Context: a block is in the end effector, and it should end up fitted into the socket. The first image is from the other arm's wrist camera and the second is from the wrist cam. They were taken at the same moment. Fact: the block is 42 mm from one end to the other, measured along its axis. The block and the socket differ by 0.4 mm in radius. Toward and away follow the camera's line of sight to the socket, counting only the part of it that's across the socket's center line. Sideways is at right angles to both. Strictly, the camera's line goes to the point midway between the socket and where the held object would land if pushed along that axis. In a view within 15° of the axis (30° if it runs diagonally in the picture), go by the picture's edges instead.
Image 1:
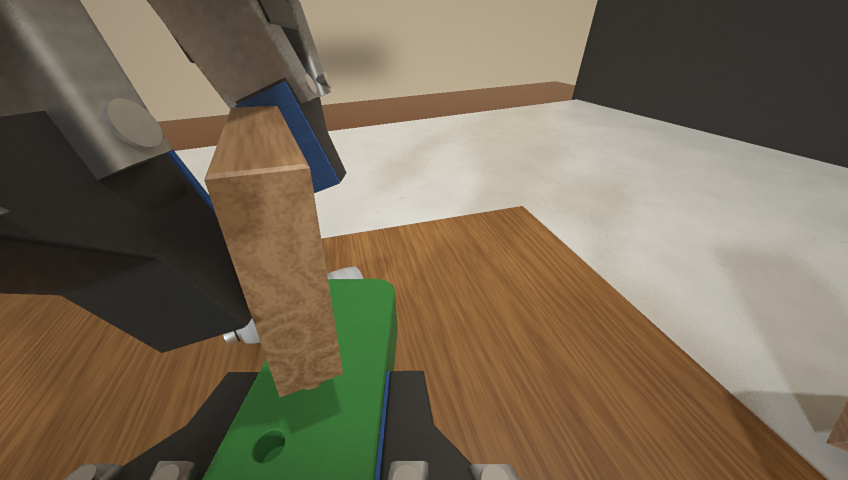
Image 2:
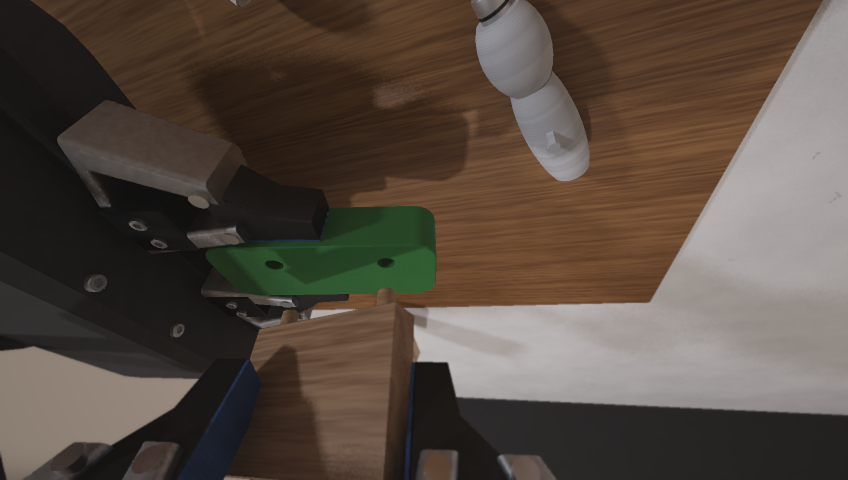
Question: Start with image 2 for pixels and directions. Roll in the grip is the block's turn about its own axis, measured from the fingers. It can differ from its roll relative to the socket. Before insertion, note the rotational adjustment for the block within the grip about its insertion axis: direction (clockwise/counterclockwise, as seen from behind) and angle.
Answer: Clockwise, 25.9°

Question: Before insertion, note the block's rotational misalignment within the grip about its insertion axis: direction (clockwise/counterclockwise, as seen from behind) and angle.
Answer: Counterclockwise, 25.9°

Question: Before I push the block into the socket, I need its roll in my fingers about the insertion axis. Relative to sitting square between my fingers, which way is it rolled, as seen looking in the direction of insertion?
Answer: Counterclockwise

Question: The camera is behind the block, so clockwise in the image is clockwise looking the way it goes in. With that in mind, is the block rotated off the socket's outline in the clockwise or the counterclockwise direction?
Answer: It's rotated off in the counterclockwise direction.

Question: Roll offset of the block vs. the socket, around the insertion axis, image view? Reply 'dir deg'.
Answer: ccw 25.9

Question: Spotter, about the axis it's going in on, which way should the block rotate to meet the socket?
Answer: Clockwise

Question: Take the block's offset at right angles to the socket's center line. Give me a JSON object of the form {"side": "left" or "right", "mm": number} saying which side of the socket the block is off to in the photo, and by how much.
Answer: {"side": "right", "mm": 3.7}

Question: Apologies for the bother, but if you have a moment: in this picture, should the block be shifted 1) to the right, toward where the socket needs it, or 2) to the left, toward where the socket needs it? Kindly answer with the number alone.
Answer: 2

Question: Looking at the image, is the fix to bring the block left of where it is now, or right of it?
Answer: The fix is to bring it left.

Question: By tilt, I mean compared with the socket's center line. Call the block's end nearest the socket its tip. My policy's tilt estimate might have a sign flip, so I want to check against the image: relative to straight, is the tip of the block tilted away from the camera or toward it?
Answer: The tip is tilted toward the camera.

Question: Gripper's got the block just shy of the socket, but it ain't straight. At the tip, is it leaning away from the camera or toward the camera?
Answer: Toward

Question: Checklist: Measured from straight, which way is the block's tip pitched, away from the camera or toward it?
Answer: The tip is pitched 3.0° toward the camera.
